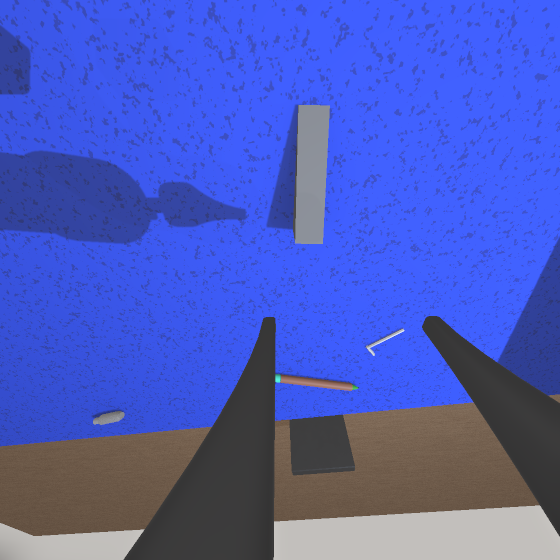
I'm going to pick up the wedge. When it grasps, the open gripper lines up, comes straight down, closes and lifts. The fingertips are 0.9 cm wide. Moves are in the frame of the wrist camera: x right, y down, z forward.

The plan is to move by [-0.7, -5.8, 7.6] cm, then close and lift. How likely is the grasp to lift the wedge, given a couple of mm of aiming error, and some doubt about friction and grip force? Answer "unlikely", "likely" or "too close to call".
unlikely

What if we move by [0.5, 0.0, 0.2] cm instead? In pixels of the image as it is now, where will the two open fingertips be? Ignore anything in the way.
[287, 322] and [432, 321]

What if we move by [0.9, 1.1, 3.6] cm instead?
[291, 330] and [401, 329]
